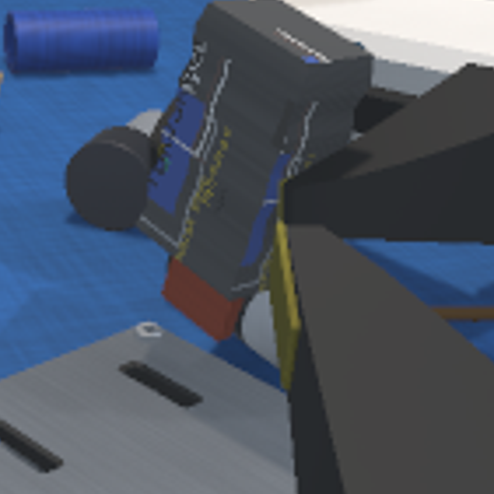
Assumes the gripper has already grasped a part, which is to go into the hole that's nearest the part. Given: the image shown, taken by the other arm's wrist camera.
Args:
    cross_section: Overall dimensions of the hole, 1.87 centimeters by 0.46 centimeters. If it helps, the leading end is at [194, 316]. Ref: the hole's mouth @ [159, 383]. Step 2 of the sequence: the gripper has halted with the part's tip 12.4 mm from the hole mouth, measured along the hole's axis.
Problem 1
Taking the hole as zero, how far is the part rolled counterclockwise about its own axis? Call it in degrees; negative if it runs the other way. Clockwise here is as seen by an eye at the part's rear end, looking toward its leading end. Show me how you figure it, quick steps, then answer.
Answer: Across its leading end, its midline runs from [167, 293] to [223, 339]
Matched to the hole, that would run from [166, 294] to [224, 339]
So it's rolled about 2° clockwise
Final answer: -2
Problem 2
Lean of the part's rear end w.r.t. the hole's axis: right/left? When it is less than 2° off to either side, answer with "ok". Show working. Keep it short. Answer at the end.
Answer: Leading end at [194, 316]
50 mm back along its center line: [267, 98]
If it were straight, that would be at [216, 82]
The difference has a component of 51.6 px right
At about 5.33 px/mm, that's 51.6 / 5.33 = 9.7 mm
Its rear end leans asin(9.7 / 50) = 11° that way, so its leading end points left
Final answer: Right
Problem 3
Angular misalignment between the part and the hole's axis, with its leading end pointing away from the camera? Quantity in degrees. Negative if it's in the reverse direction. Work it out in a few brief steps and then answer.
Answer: If it were straight, the part would be seen about 63° from end-on
It's seen about 59° from end-on
Its rear end leans 63 - 59 = 4° closer to the camera, so its leading end points farther from the camera
Final answer: 4
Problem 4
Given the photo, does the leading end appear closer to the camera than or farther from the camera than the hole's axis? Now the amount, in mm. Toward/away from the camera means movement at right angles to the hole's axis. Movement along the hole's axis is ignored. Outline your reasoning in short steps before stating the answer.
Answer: Leading end at [194, 316], hole at [159, 383]
Gap along the axis ≈ 12.4 mm
Pushed straight in, it lands at [189, 369]
Its miss has a component of 17.0 px farther from the camera
Scale that way ≈ 2.42 px/mm
Offset = 17.0 / 2.42 = 7.0 mm
Final answer: 7.0 mm farther
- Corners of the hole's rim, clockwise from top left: [119, 368], [135, 362], [201, 399], [185, 406]
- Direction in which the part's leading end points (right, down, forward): [-0.23, 0.85, 0.47]
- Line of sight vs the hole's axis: 60°
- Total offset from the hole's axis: 9.1 mm
